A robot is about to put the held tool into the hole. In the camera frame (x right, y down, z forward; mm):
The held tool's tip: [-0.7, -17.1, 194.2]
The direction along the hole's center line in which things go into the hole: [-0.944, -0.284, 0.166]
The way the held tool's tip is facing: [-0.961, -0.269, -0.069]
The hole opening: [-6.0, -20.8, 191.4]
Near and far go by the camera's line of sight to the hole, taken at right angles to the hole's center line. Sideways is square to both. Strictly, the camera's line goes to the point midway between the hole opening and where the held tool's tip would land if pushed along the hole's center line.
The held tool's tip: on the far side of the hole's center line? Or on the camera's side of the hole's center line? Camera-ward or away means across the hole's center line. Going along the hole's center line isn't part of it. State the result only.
far side

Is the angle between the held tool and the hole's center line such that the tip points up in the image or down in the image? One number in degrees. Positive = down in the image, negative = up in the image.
0

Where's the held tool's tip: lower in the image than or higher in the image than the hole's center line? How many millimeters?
lower, 2.4 mm

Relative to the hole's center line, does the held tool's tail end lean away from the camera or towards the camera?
away
